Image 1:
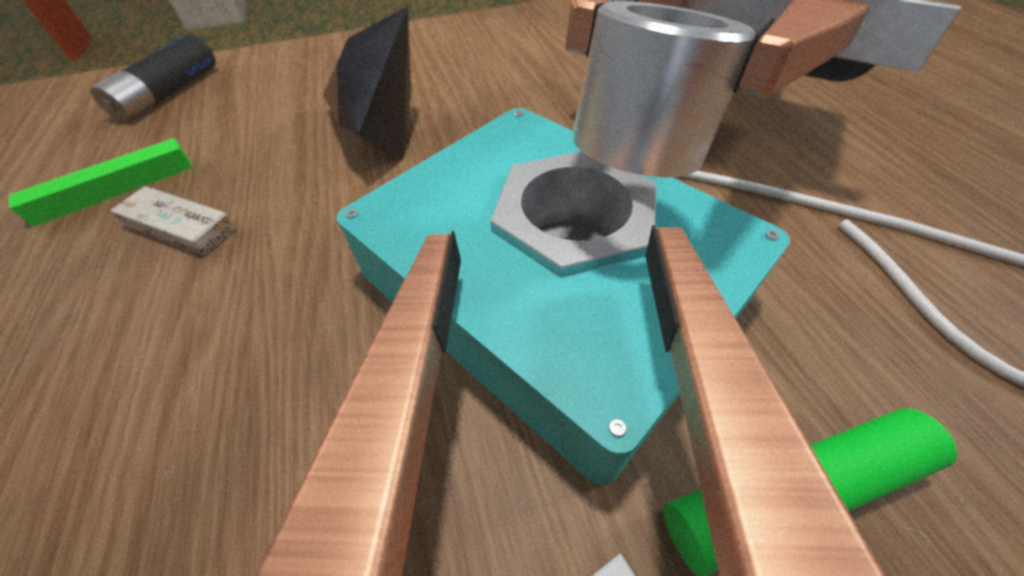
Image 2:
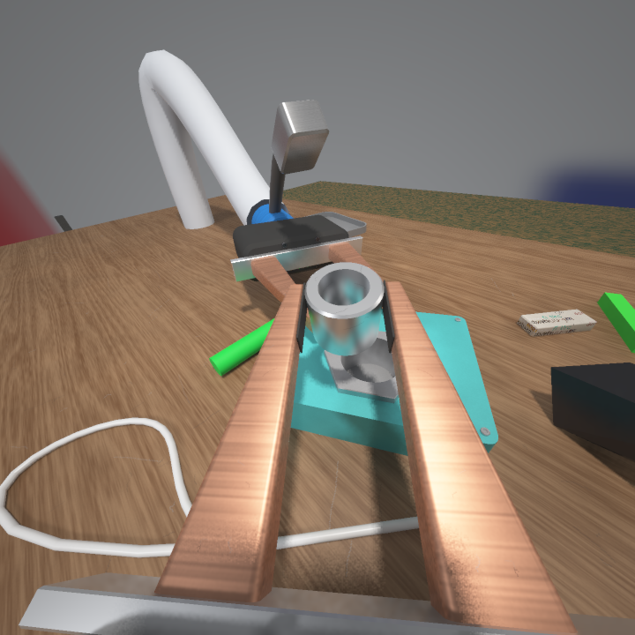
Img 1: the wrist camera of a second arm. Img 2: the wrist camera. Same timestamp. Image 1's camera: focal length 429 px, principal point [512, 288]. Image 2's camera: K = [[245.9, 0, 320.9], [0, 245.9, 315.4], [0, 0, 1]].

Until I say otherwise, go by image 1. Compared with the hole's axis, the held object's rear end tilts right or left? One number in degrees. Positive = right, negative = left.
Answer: 5.1

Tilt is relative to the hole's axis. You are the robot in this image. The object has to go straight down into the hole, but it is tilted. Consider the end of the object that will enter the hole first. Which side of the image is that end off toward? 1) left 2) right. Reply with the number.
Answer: 1

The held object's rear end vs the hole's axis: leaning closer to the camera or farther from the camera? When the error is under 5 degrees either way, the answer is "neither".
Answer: farther

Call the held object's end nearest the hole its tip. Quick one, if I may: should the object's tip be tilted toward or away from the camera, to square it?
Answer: Away

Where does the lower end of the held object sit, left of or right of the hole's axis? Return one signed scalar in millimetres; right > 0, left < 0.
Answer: 15.2

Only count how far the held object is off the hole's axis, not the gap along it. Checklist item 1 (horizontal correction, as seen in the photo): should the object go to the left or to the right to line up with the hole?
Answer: Left

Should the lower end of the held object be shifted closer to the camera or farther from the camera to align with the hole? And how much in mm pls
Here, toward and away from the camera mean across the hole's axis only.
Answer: 4.0 mm farther

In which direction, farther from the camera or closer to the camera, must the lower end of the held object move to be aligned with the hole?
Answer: farther

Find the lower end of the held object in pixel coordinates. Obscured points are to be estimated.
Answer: [636, 146]

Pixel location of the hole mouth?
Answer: [576, 200]

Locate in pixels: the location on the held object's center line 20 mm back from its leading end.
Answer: [660, 69]

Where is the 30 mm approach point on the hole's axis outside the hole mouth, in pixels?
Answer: [585, 118]

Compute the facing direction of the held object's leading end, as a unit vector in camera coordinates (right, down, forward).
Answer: [-0.11, 0.75, 0.65]

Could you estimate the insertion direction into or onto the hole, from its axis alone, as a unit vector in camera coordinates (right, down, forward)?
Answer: [0.03, 0.61, 0.79]

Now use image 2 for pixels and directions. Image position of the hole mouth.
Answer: [371, 357]

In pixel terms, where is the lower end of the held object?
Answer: [345, 327]

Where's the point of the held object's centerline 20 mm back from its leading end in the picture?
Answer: [344, 302]

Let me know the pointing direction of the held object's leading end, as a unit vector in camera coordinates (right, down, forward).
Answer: [0.10, 0.63, 0.77]

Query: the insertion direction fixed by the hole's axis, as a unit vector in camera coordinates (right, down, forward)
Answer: [0.07, 0.79, 0.61]

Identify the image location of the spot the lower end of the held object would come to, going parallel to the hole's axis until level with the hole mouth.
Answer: [345, 358]

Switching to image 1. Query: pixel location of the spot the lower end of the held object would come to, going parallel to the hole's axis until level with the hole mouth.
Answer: [620, 214]
